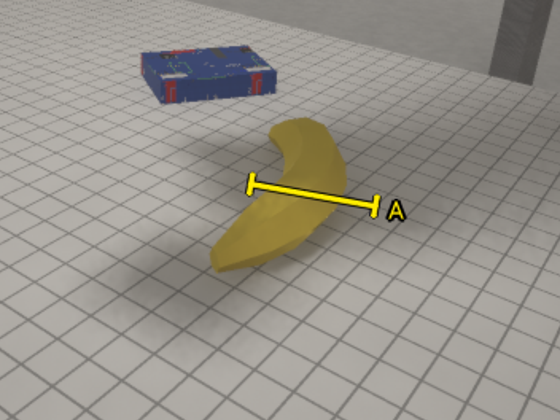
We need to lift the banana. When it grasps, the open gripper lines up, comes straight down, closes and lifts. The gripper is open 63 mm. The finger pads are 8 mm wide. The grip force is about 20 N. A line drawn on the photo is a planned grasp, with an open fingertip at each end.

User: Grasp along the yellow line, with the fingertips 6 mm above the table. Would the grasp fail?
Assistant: No.
